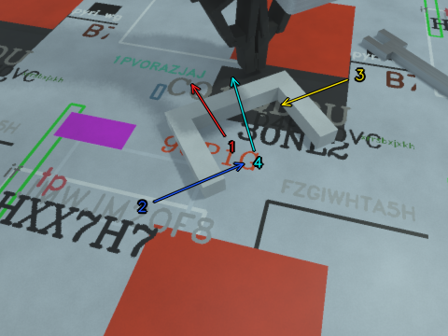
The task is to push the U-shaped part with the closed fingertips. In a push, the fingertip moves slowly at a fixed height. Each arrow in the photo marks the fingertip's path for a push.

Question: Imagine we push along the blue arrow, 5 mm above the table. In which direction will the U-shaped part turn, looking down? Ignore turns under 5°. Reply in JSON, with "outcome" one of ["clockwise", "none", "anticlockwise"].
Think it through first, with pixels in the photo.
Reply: The push goes from (154, 201) to (243, 163).
In the photo, it goes mostly right.
The center of mass is at (243, 118).
The push's line passes below the center of mass.
Pushing right, below the center of mass, turns it counterclockwise.
Answer: {"outcome": "anticlockwise"}
